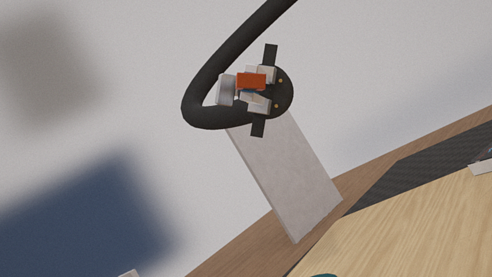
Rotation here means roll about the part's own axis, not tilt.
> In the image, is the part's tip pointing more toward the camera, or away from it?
Toward

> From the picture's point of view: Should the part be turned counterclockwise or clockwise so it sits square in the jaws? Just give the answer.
Clockwise
